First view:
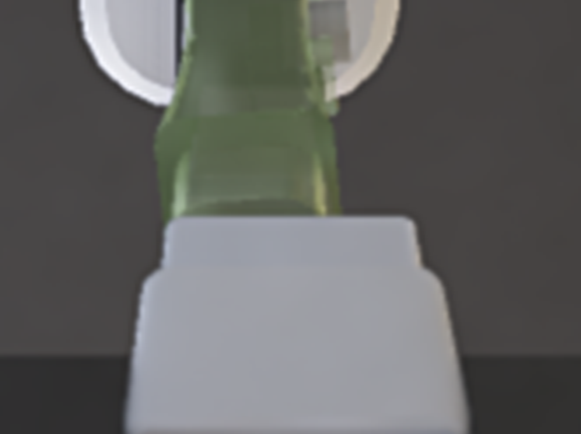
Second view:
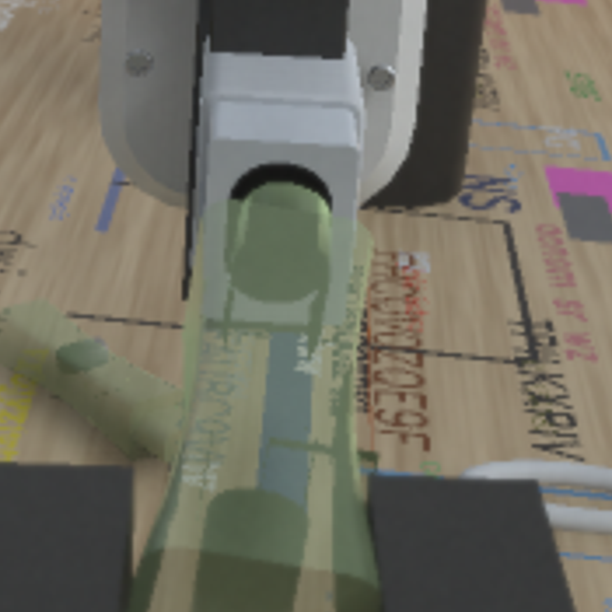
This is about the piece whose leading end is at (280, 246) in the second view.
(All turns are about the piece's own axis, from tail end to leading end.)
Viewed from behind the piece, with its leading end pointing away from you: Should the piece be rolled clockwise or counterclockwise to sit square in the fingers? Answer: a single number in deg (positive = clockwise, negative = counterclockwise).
-7
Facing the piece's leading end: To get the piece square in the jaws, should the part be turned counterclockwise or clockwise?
clockwise
